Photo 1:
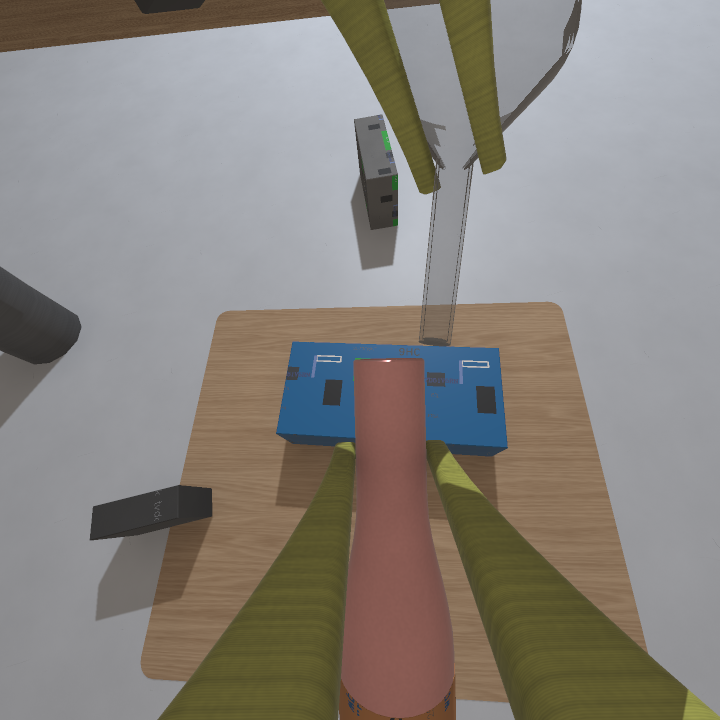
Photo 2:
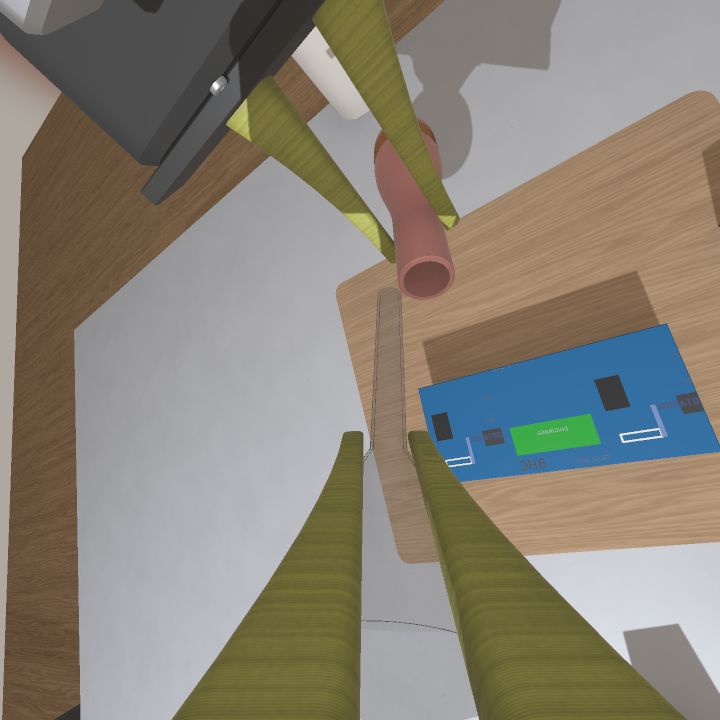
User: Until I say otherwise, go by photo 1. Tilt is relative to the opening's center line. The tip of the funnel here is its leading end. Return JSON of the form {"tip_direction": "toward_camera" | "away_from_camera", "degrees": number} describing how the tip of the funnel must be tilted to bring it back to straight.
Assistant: {"tip_direction": "away_from_camera", "degrees": 8}
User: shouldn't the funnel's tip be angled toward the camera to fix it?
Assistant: no
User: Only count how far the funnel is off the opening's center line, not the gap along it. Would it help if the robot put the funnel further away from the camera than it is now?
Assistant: Yes
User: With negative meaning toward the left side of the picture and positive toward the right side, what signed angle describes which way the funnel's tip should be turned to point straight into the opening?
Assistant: +8°
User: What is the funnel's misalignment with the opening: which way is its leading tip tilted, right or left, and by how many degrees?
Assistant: Left, 8 degrees
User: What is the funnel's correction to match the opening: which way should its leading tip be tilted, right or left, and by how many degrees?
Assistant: Right, 8 degrees
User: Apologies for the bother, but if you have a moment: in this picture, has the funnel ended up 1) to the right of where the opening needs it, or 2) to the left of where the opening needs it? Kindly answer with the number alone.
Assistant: 1
